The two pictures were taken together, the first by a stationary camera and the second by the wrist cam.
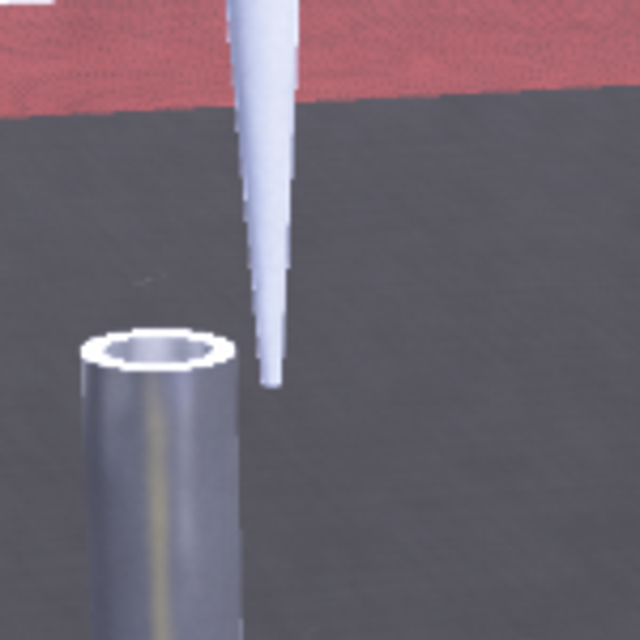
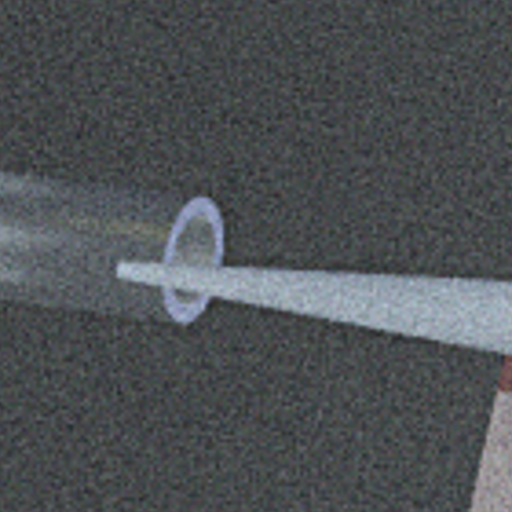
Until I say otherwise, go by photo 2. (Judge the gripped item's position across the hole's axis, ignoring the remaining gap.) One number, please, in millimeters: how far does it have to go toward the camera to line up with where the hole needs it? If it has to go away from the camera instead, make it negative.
-14.5 mm

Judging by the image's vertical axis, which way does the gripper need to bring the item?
Up
